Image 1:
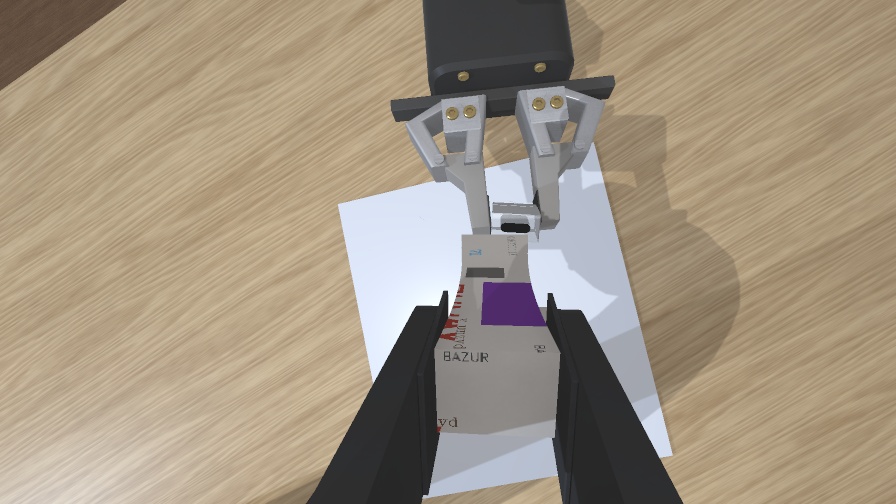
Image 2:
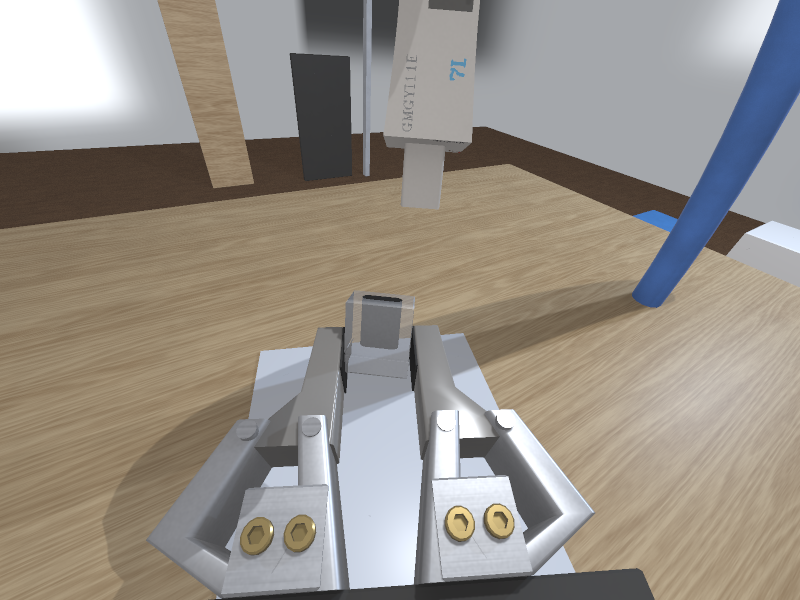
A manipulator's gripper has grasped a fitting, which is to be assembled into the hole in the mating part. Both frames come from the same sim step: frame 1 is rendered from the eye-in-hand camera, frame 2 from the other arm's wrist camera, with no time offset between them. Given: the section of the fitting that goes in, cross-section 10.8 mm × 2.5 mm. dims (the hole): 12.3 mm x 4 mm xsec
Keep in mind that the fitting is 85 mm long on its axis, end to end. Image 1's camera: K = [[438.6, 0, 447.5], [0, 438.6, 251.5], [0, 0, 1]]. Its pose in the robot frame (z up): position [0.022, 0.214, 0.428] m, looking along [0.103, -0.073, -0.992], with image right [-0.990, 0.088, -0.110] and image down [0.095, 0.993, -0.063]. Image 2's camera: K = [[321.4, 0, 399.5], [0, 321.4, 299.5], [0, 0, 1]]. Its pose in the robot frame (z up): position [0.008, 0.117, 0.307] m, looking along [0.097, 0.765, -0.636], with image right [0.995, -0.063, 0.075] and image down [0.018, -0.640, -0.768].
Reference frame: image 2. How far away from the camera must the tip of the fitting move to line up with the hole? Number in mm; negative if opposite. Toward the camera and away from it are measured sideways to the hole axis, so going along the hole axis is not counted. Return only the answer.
0.5

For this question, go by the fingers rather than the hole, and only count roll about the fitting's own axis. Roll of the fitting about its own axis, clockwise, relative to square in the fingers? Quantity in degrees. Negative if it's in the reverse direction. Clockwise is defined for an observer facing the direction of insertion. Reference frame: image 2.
0

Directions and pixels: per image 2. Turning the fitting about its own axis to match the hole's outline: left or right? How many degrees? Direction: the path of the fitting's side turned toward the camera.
Left, 3 degrees

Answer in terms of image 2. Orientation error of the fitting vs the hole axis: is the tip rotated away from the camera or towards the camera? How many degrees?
Towards, 1 degree
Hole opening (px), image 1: [515, 228]
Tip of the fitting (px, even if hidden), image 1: [494, 245]
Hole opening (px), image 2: [382, 298]
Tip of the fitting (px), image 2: [419, 208]
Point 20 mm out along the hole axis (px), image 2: [386, 232]
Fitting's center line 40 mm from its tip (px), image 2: [434, 35]
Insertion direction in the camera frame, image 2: [-0.08, 0.94, 0.32]
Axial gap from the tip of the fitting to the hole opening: 27.5 mm
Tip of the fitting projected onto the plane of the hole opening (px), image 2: [410, 301]
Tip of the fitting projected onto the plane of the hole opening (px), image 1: [494, 226]
